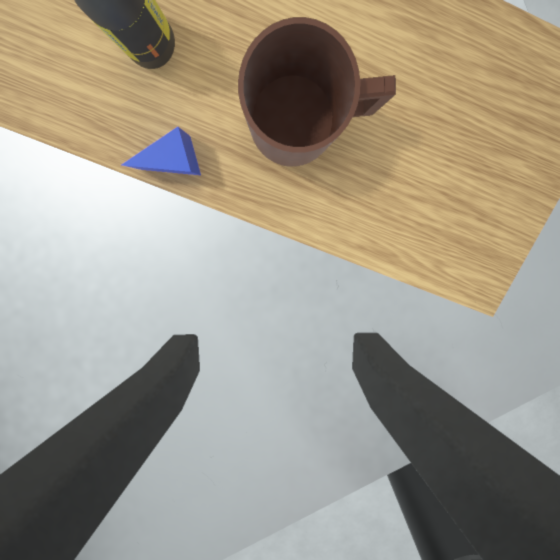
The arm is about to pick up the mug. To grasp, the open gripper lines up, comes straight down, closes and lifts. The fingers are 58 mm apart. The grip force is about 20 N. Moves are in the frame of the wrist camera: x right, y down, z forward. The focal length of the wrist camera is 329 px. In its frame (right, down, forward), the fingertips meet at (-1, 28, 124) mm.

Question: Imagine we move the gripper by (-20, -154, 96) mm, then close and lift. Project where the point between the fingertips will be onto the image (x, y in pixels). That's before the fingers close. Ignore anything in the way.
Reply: (247, 90)

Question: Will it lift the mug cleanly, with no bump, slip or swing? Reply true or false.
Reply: true

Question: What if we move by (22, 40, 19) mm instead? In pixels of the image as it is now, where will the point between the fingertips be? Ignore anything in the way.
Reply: (327, 435)

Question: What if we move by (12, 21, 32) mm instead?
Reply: (301, 383)
